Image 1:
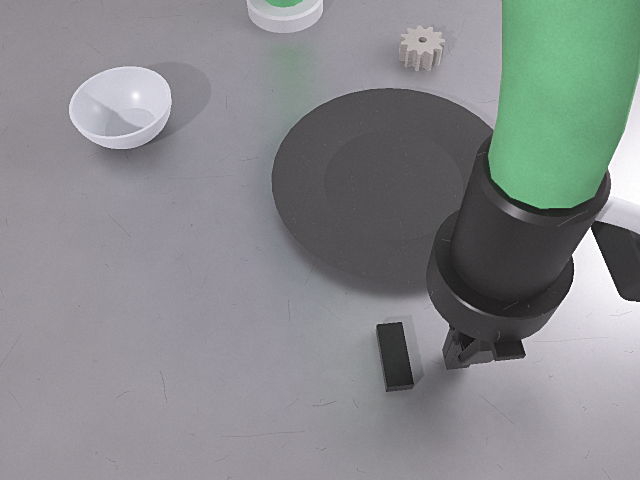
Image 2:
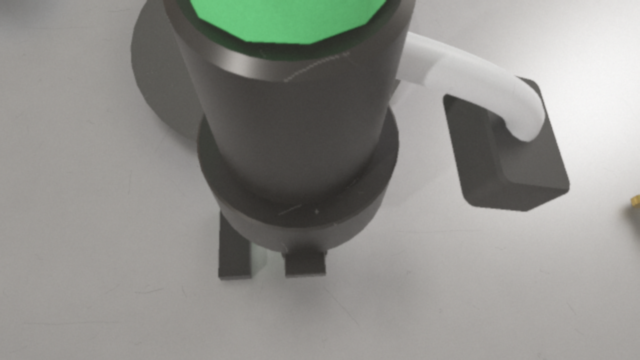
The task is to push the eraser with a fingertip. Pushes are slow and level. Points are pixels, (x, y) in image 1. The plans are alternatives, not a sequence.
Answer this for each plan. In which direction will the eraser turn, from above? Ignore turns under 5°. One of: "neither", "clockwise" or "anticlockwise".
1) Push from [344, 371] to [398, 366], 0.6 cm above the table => anticlockwise
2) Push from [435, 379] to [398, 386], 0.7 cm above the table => clockwise
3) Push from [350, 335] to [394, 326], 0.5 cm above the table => clockwise
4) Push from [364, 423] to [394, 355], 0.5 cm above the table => anticlockwise
